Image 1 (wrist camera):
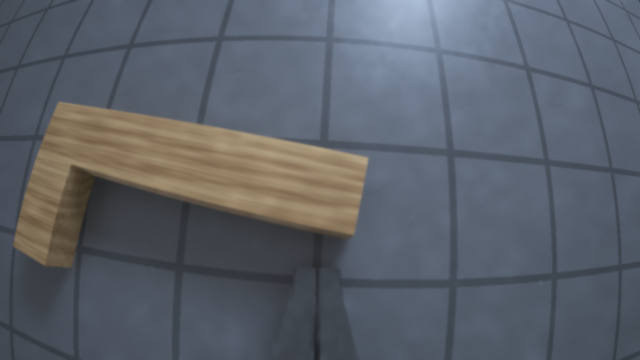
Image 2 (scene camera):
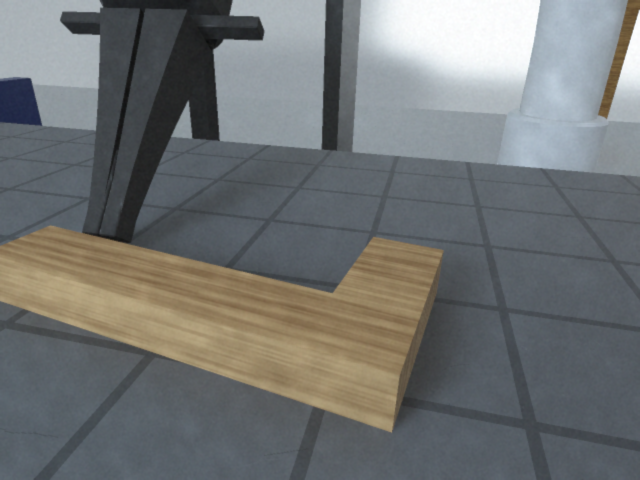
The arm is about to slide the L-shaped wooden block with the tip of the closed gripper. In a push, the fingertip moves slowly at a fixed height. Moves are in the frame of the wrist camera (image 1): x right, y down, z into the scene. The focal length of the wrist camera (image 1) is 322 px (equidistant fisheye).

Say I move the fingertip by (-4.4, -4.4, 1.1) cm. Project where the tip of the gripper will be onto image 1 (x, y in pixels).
(204, 156)

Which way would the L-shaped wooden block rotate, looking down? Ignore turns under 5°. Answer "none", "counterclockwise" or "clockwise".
counterclockwise
